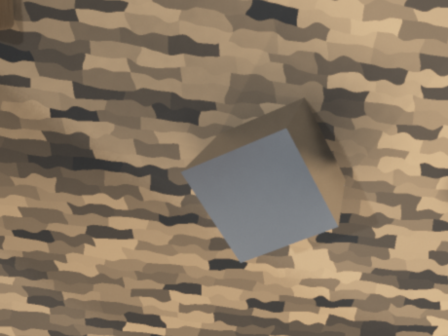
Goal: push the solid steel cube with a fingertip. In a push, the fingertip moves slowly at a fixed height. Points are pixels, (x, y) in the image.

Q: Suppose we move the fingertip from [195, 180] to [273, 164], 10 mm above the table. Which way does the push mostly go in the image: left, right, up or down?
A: right

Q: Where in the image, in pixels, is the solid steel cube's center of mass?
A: [274, 176]

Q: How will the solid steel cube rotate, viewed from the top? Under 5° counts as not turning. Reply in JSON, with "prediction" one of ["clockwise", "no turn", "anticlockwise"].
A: {"prediction": "no turn"}
